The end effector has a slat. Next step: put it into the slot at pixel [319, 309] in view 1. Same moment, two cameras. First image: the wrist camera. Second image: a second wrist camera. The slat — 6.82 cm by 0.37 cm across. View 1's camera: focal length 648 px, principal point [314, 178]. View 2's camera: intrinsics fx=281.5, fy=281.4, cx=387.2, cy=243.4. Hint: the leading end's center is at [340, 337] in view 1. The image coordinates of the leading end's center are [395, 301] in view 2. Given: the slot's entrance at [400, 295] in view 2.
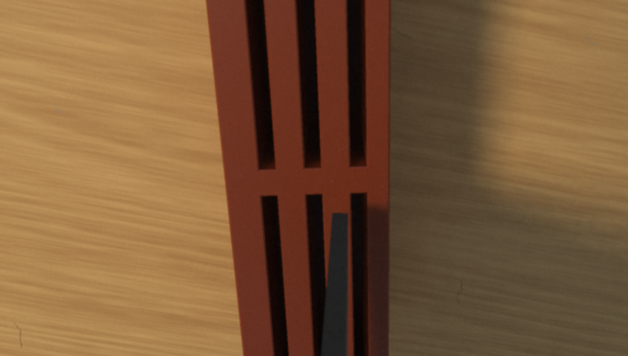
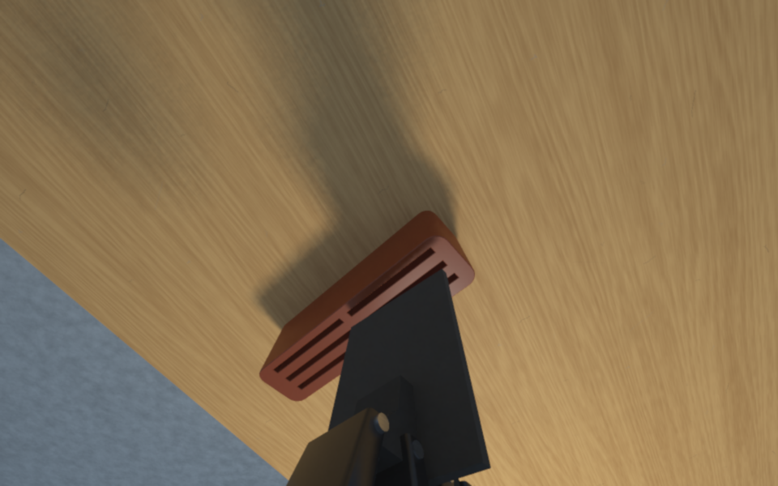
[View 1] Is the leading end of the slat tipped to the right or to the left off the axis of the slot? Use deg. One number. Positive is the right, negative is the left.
2
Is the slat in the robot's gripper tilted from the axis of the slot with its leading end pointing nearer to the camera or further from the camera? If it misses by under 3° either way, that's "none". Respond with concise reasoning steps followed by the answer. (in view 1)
If it were straight, the slat would be seen about 37° from end-on
It's seen about 33° from end-on
Its tail end leans 37 - 33 = 4° nearer to the camera, so its leading end points further from the camera
Final answer: Further
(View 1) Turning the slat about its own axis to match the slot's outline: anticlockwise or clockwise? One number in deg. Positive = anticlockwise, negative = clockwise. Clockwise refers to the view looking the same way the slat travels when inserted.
1
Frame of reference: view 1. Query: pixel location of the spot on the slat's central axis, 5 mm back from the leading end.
[340, 348]
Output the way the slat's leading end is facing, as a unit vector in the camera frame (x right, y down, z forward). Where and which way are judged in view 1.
[0.06, -0.32, 0.94]
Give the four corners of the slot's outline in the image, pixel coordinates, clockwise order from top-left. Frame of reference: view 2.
[359, 323], [442, 260], [447, 265], [363, 326]
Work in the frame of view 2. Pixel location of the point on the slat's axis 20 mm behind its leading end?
[394, 327]
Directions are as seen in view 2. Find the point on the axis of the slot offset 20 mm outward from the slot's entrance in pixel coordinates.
[401, 316]
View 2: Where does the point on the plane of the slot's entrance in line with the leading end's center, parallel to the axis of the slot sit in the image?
[395, 290]
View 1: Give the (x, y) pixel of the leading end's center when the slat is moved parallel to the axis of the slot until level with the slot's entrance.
[339, 309]
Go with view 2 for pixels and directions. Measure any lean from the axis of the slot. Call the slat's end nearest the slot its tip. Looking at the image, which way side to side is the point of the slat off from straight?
Right
